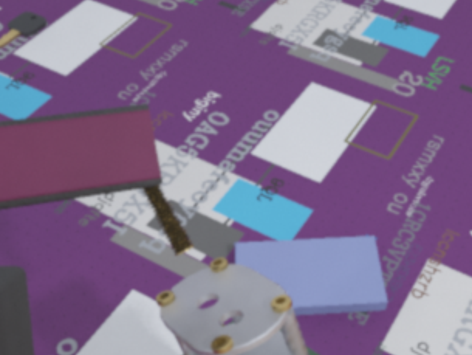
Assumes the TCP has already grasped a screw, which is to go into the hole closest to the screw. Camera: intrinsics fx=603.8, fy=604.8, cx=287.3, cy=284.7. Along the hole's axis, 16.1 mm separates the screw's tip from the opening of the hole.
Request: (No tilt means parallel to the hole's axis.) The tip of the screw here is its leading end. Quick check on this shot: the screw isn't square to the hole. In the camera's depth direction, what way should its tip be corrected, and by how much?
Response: Away from the camera, 20.7°
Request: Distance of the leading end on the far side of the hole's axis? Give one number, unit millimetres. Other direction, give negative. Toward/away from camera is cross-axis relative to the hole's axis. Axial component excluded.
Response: 2.2
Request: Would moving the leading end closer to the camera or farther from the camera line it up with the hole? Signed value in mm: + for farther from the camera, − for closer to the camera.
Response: -2.2
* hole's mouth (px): (207, 301)
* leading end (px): (185, 250)
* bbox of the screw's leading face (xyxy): [175, 245, 194, 256]
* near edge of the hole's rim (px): (210, 307)
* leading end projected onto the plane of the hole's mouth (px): (205, 297)
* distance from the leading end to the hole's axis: 2.2 mm
